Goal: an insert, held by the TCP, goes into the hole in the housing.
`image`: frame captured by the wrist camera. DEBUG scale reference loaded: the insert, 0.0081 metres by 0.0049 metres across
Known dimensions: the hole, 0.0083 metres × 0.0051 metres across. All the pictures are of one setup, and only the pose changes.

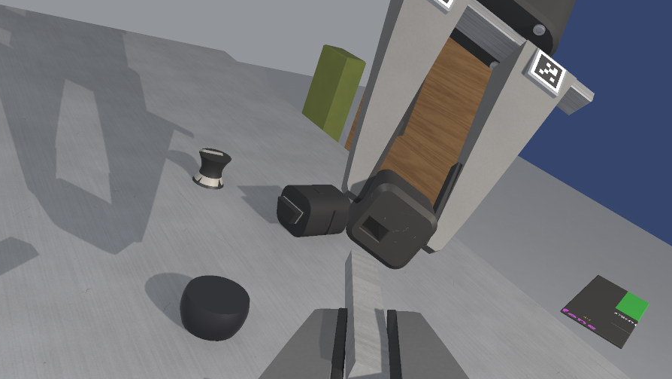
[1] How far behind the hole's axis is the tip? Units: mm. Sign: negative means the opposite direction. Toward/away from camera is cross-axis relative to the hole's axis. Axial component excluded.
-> 1.4

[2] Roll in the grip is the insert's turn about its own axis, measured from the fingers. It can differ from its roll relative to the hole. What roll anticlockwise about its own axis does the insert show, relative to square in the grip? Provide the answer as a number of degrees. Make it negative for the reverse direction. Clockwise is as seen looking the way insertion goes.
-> -23

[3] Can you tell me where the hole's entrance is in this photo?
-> (374, 229)

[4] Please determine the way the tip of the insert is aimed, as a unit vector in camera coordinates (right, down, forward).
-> [0.01, -0.23, 0.97]

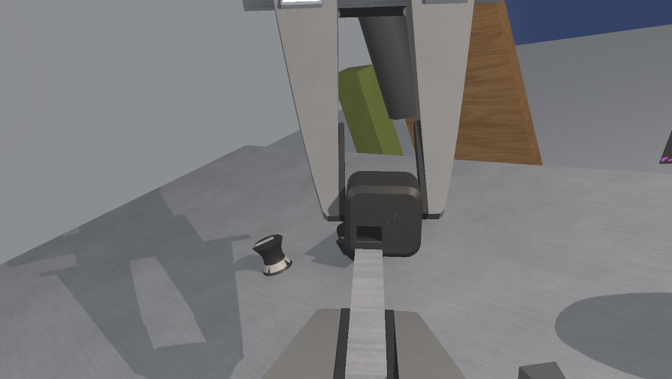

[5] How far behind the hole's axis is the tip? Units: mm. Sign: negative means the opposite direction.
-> 0.0

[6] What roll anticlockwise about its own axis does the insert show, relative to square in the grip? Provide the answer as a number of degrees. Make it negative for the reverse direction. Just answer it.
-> 0

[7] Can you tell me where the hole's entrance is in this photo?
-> (369, 234)

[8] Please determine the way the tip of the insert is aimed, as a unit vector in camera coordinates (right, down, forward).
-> [0.06, -0.27, 0.96]

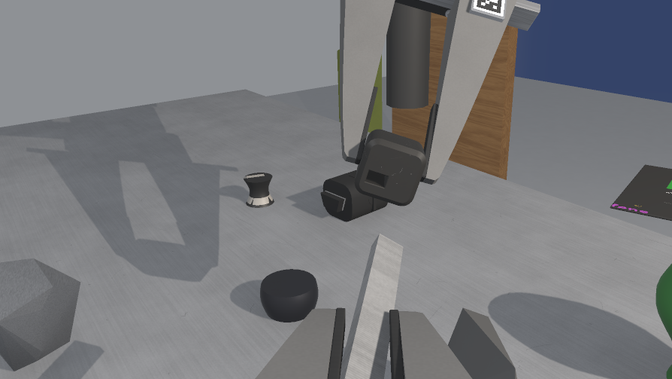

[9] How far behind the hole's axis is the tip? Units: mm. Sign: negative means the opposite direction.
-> 0.9

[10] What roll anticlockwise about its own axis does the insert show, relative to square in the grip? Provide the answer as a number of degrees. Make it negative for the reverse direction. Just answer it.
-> -28

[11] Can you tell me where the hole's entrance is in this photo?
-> (376, 179)

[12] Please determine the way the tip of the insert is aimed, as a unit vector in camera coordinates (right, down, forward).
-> [0.17, -0.36, 0.92]
